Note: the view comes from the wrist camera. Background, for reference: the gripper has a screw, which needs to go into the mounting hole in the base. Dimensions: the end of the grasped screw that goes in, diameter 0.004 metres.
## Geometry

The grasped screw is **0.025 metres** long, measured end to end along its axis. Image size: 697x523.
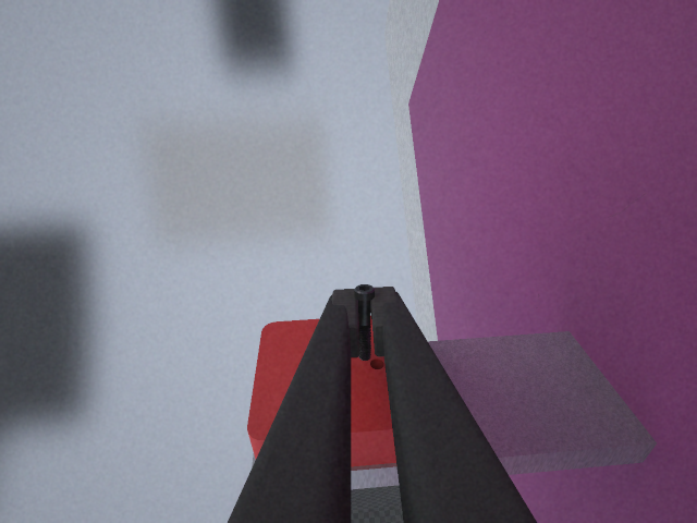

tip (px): (365, 357)
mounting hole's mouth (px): (377, 364)
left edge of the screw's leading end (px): (358, 357)
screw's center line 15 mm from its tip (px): (364, 317)
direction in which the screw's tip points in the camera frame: [0.02, 0.92, 0.38]
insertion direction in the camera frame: [0.02, 0.83, 0.56]
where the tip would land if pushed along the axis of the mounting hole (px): (365, 362)
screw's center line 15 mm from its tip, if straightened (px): (365, 323)

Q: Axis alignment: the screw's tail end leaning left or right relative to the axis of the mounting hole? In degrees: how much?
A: left, 1°

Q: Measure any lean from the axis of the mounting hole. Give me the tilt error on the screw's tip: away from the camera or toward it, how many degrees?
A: Toward the camera, 11°

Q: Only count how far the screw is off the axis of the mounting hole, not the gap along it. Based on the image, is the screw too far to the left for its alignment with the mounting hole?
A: Yes

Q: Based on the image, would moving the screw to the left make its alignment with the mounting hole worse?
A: Yes
